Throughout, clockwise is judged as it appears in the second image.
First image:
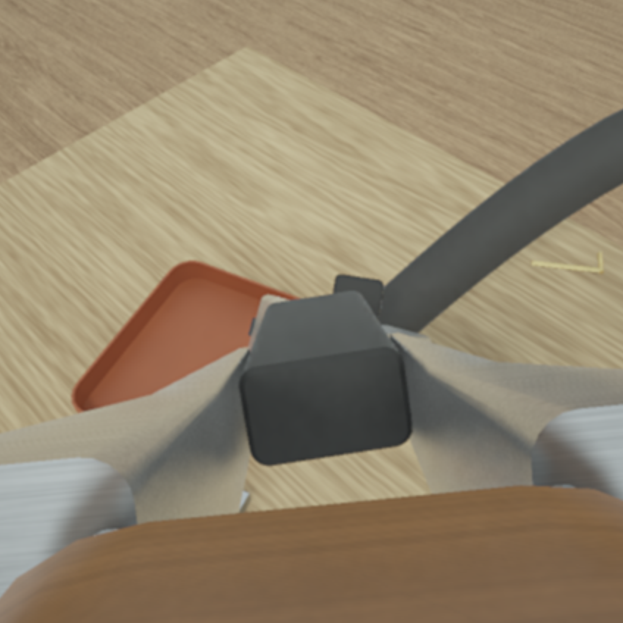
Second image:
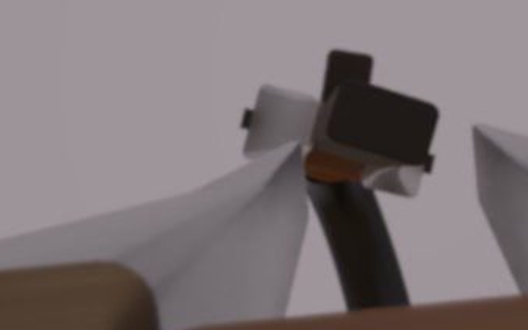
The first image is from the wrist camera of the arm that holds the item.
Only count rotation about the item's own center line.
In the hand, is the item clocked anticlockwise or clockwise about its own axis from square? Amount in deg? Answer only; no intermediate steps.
clockwise, 3 degrees
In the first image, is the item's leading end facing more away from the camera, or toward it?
away
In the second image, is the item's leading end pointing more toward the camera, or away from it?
toward
